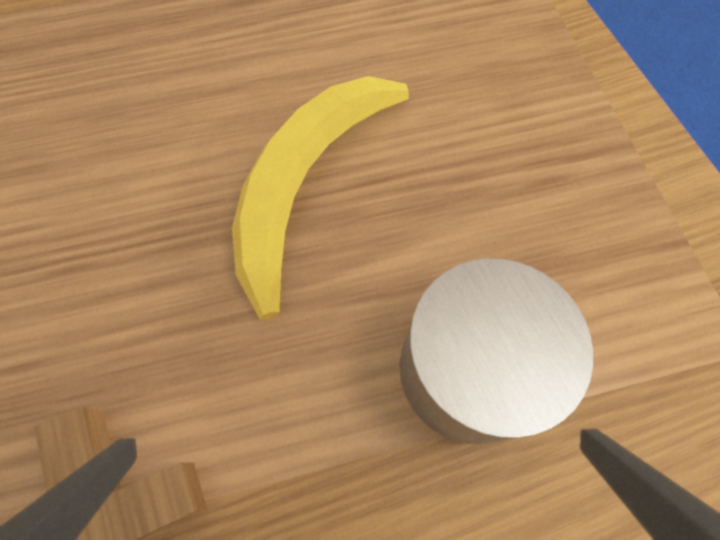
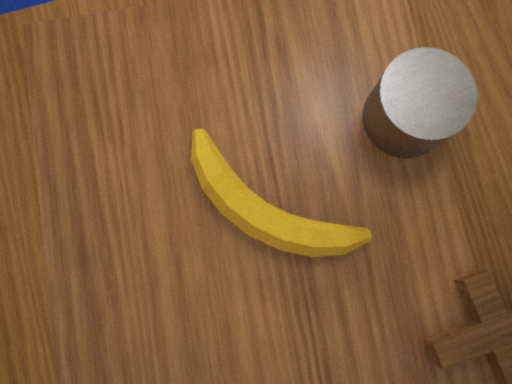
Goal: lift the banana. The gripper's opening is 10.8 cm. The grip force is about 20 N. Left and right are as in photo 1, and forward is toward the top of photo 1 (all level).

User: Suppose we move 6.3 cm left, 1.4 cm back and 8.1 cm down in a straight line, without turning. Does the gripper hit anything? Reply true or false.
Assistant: false
